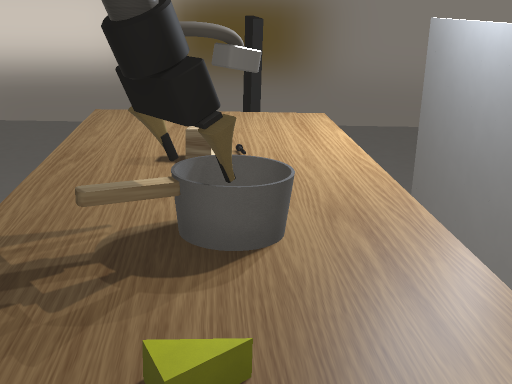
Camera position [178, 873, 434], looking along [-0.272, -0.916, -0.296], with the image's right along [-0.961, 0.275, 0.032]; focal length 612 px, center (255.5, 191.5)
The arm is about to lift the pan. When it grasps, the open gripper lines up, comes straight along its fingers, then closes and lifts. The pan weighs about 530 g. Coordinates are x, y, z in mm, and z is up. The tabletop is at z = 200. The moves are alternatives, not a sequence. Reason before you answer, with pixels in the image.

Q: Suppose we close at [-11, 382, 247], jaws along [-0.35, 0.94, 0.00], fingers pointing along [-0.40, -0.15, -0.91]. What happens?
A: Open fingertips: [269, 205] and [337, 235]
Their height above the table: 47 mm
Way in: a finger hits the pan at [255, 185].
Answer: A finger hits the pan on the way in.

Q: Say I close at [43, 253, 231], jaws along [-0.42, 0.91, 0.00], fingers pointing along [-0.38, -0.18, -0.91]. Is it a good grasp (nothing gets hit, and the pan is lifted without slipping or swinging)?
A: Open fingertips: [187, 186] and [240, 208]
Their height above the table: 31 mm
Way in: clear.
The fingers overlap it by 42 mm from their tips.
Width at the pads: 6 mm
Once gripped, the pads press on it about 10° from head-on.
Weight: about 530 g
Center of mass: [227, 207]
That's more twist than the pads can resist.
Answer: No.
